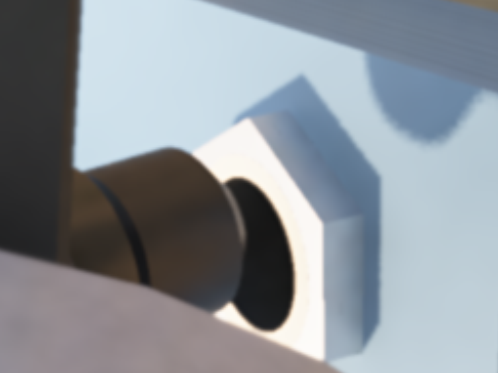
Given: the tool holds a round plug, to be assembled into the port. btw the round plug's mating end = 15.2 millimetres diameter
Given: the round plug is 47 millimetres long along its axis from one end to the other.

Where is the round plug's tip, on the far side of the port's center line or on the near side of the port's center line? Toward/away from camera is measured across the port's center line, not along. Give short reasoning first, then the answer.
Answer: Leading end at (205, 225), port at (251, 254)
Gap along the axis ≈ 9.7 mm
Pushed straight in, it lands at (299, 202)
Its miss has a component of 59.3 px to the near side
Scale that way ≈ 5.44 px/mm
Offset = 59.3 / 5.44 = 10.9 mm
Answer: near side
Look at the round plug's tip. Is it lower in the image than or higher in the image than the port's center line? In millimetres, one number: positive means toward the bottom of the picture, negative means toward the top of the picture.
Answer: -3.7
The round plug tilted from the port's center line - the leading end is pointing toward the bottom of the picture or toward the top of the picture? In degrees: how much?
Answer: up, 4°
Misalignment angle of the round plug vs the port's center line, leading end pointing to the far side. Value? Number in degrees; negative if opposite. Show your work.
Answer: Leading end at (205, 225)
10 mm back along its center line: (112, 255)
If it were straight, that would be at (102, 250)
The difference has a component of 6.8 px to the near side
At about 4.7 px/mm, that's 6.8 / 4.7 = 1.4 mm
Its rear end leans asin(1.4 / 10) = 8° that way, so its leading end points to the far side
Answer: 8
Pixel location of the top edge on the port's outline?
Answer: (231, 176)
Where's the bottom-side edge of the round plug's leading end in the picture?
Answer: (223, 282)
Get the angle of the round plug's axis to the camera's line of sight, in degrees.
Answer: 54°
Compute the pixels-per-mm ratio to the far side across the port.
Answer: 5.1
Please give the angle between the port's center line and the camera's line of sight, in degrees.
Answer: 61°
